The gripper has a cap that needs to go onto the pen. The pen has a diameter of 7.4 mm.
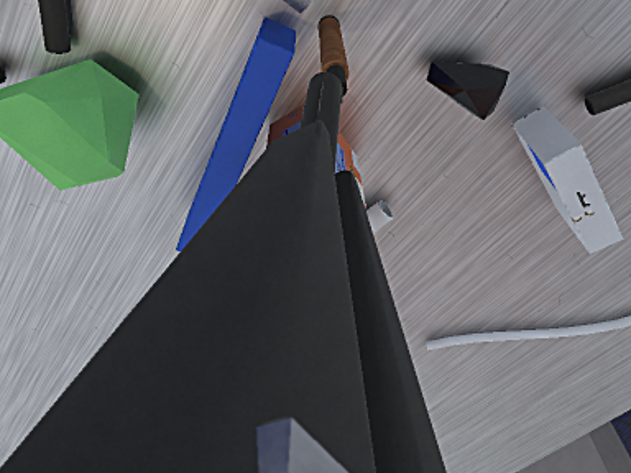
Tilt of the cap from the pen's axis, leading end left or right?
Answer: Right
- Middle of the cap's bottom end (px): (325, 87)
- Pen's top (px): (339, 101)
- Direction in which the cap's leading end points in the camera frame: [0.07, -0.60, 0.80]
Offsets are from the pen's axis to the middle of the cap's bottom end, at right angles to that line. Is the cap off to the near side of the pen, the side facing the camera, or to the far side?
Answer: near
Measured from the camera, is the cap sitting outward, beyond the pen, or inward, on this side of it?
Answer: Inward
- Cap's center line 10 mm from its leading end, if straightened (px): (326, 100)
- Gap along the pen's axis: 0.7 mm
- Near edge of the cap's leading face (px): (323, 71)
